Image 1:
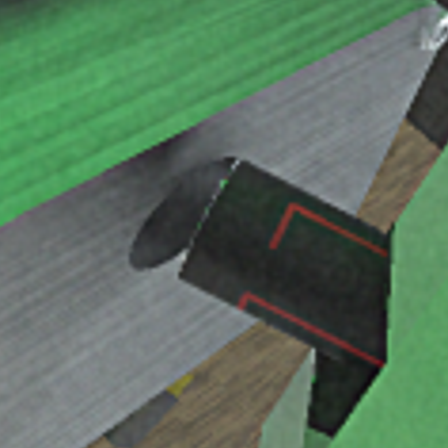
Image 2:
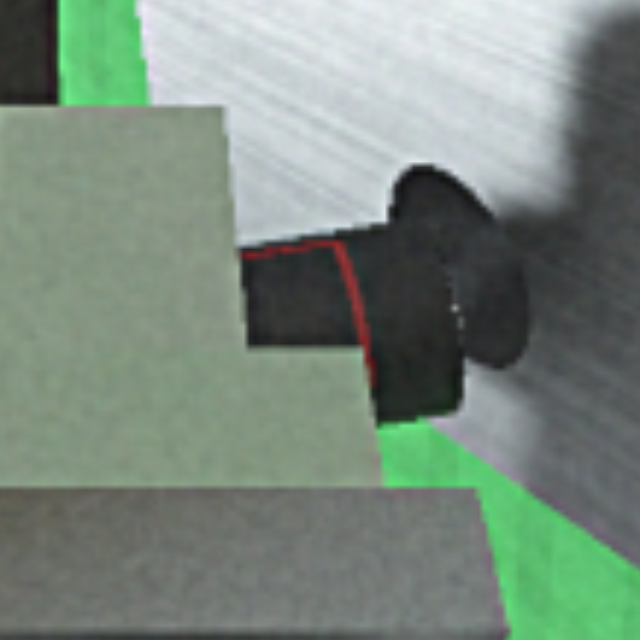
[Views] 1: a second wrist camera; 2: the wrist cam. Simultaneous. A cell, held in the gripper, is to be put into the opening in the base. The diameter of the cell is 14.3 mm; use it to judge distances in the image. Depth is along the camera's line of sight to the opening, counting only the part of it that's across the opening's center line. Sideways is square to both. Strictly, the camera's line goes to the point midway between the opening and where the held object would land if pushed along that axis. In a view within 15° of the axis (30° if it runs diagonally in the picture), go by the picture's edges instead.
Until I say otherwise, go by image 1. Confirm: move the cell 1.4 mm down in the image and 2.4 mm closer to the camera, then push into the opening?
No. That move goes the wrong way. Tilt the cell's tail end 17 deg down in the image and 17 deg closer to the camera, pivoting on its tip. Move the cell 1.4 mm down in the image and 2.4 mm farther from the camera. Then push it straight in.

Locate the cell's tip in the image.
x=208, y=216

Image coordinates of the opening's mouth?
x=187, y=214

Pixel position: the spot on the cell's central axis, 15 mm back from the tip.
x=332, y=280

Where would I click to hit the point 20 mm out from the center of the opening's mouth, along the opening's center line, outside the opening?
x=315, y=341

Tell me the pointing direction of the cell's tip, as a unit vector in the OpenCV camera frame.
[-0.89, -0.46, -0.03]

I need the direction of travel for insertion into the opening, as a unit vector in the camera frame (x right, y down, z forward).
[-0.73, -0.61, 0.32]

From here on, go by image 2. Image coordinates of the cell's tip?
x=437, y=313

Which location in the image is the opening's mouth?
x=456, y=265

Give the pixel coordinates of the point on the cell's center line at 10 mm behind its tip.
x=312, y=334

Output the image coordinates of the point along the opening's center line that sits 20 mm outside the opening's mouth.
x=252, y=372

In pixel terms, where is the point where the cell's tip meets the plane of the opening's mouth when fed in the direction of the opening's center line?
x=463, y=299

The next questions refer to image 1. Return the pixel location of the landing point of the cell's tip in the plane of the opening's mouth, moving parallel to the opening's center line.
x=191, y=199
